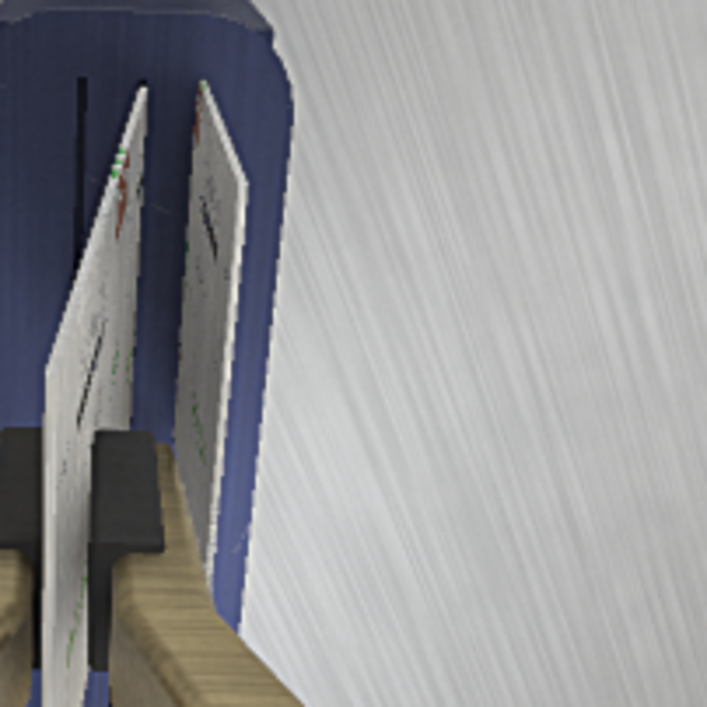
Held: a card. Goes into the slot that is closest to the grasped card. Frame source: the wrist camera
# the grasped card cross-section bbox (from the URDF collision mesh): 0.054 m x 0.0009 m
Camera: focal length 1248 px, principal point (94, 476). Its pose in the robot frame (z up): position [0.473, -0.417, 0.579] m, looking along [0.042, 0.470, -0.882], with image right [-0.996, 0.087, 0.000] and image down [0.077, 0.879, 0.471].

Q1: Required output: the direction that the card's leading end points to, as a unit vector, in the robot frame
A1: [-0.11, -0.04, -0.99]

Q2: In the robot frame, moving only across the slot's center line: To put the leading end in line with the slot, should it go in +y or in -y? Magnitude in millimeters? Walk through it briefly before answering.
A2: Move right ≈ 0.0 mm, along [-1.00, -0.01, 0.00]
Move away from the camera ≈ -0.1 mm, along [-0.01, 1.00, 0.00]
y: 0.0 × -0.01 + -0.1 × 1.0 = -0.1 mm
Answer: -y, 0.1 mm

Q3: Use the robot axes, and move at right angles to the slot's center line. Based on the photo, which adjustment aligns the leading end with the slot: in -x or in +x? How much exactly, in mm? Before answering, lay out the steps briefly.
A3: Move right ≈ 0.0 mm, along [-1.00, -0.01, 0.00]
Move away from the camera ≈ -0.1 mm, along [-0.01, 1.00, 0.00]
x: 0.0 × -1.0 + -0.1 × -0.01 = 0.0 mm
Answer: 0.0 mm

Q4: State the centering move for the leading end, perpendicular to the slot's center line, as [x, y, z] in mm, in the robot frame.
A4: [0.0, -0.1, 0.0]

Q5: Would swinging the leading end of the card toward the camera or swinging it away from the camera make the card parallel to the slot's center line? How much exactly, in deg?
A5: away, 2°

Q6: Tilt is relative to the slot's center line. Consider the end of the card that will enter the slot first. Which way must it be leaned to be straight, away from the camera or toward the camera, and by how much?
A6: Away from the camera, 2°

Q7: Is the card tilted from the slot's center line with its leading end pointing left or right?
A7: right

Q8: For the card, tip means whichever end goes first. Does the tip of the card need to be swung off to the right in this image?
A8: No.
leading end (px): (134, 280)
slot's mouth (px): (133, 273)
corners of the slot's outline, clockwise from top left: (137, 86), (147, 86), (129, 436), (121, 436)
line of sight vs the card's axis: 22°
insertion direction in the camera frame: [0.00, -0.47, 0.88]
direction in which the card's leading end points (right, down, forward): [0.11, -0.51, 0.85]
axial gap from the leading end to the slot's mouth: 2.7 mm
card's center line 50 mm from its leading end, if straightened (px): (147, 436)
